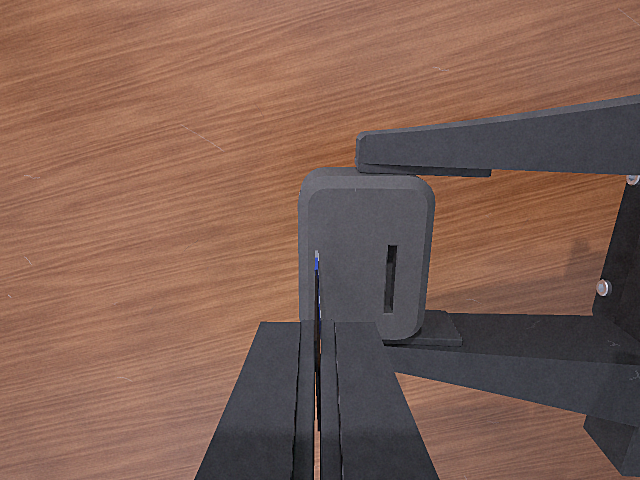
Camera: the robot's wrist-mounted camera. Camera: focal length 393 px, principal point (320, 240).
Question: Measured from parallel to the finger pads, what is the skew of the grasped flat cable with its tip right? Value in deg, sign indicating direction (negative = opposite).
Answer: 0
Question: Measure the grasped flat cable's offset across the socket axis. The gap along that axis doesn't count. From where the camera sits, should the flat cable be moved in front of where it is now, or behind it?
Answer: behind
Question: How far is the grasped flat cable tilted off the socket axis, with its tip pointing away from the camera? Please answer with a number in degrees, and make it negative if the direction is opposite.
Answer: -1
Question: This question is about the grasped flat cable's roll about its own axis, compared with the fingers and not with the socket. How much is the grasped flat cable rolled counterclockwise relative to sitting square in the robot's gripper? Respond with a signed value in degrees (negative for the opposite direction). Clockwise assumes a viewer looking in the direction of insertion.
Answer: 2
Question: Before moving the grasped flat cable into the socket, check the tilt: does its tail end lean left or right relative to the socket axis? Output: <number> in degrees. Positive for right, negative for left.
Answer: 0
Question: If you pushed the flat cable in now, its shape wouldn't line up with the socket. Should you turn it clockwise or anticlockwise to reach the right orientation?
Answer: Turn it clockwise.
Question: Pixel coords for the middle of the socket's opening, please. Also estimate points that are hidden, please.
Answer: (390, 280)
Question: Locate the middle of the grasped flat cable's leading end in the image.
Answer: (317, 282)
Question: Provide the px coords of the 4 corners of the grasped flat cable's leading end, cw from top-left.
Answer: (315, 250), (318, 250), (320, 313), (317, 313)
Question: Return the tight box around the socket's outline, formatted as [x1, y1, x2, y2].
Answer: [384, 245, 397, 313]
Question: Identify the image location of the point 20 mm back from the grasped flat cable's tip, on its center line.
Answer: (317, 335)
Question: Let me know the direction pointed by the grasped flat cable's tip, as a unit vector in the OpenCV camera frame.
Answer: [0.00, -0.32, 0.95]
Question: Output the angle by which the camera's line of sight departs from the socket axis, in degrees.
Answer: 26
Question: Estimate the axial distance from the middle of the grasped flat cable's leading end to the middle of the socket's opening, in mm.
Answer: 1.8
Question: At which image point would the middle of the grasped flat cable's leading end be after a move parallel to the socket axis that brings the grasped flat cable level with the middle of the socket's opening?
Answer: (317, 279)
